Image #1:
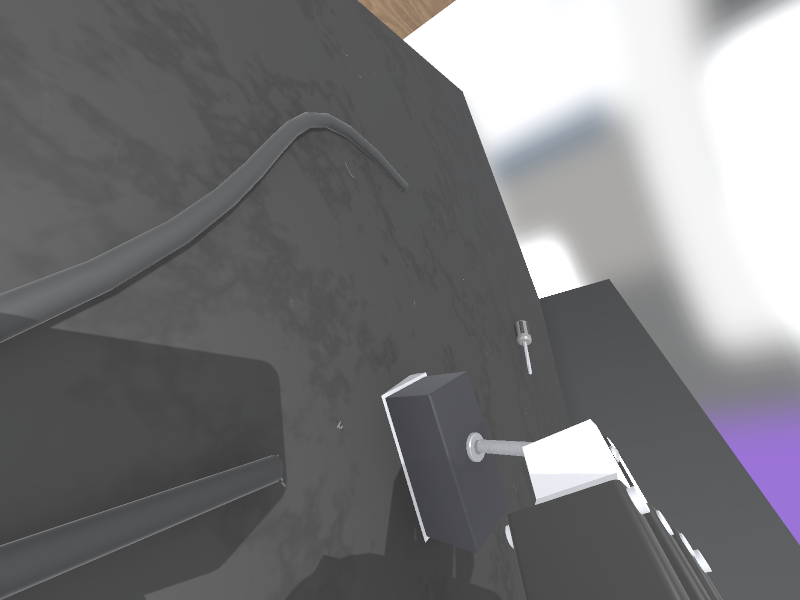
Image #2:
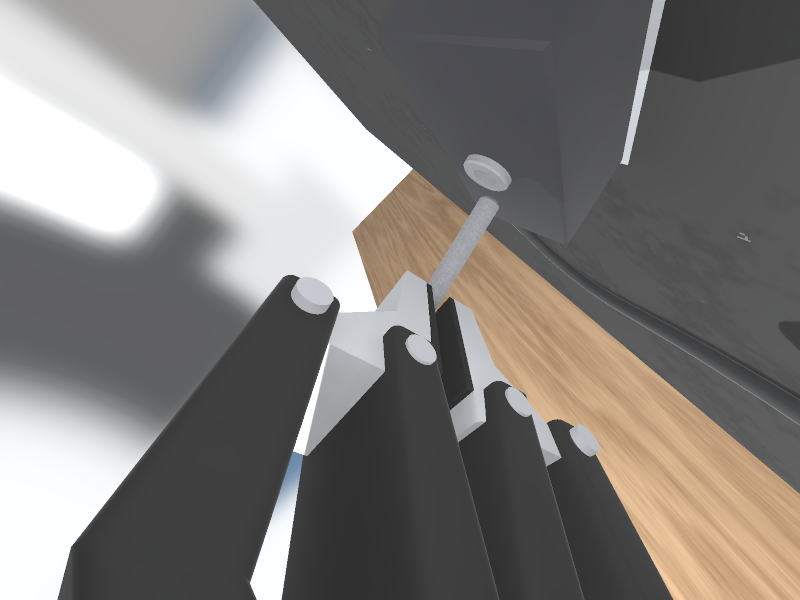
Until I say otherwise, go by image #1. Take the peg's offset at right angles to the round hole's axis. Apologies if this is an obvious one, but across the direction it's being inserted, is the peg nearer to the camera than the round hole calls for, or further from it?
nearer
